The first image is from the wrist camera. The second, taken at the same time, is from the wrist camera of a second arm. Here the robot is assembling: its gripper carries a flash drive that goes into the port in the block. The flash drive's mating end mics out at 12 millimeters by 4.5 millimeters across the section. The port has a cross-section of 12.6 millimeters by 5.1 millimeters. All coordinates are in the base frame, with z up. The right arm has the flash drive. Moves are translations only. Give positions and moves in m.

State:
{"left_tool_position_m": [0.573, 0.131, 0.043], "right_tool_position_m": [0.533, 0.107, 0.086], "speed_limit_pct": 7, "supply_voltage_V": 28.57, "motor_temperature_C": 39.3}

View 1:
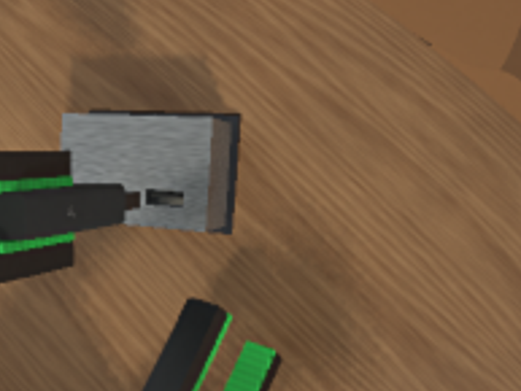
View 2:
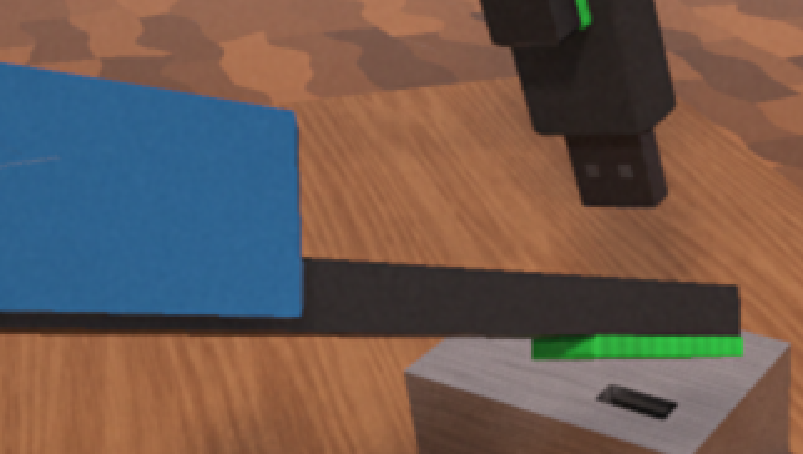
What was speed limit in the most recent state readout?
7%
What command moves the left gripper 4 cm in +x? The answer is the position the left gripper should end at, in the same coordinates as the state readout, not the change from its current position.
[0.613, 0.131, 0.043]
